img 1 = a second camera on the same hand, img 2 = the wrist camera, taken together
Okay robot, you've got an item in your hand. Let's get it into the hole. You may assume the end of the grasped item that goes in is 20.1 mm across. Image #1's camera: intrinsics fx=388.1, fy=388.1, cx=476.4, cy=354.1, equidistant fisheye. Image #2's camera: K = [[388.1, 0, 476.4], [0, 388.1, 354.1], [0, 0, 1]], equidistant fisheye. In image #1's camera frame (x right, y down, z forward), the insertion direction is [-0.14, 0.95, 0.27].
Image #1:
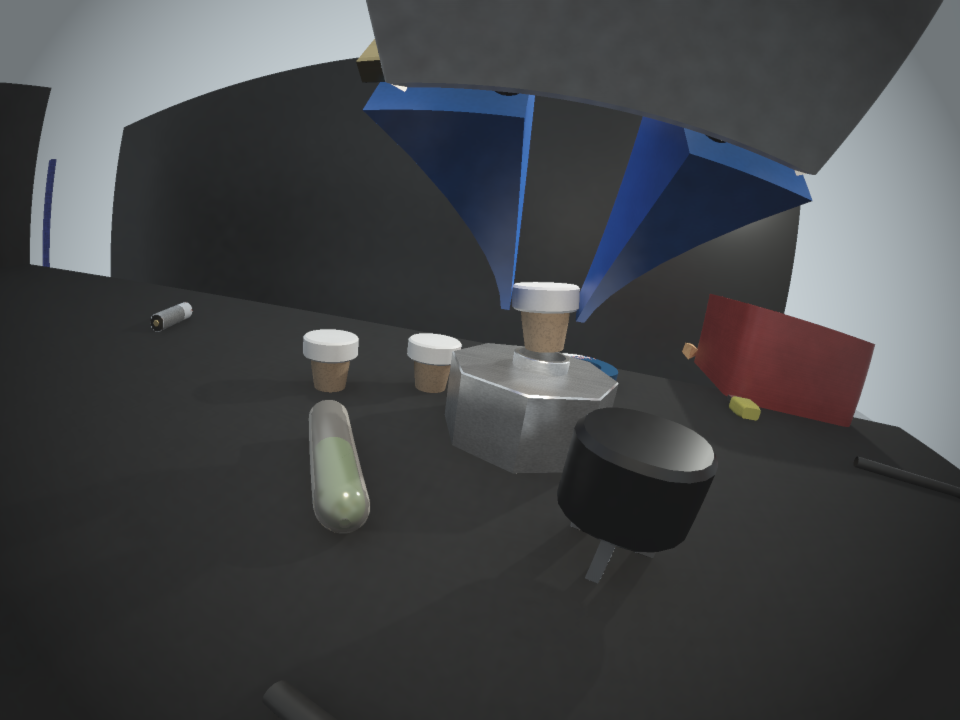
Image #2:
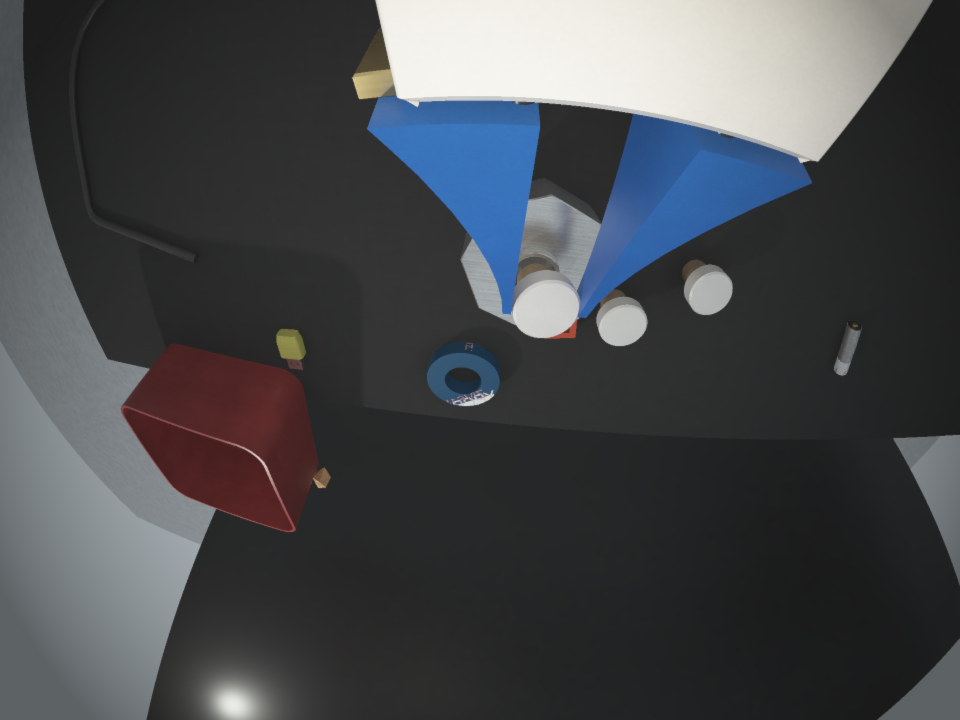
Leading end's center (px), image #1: [544, 347]
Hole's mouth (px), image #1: [542, 354]
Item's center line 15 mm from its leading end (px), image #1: [545, 313]
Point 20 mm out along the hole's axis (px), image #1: [550, 308]
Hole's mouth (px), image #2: [534, 276]
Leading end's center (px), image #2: [534, 279]
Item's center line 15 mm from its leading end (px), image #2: [541, 296]
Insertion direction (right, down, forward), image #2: [0.06, -0.64, 0.77]
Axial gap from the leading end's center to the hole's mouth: 3 mm
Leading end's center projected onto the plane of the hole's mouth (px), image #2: [533, 276]
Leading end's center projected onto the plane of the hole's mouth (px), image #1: [542, 354]

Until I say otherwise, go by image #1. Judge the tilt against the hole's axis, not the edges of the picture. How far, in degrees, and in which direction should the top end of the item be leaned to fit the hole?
8.1° to the right
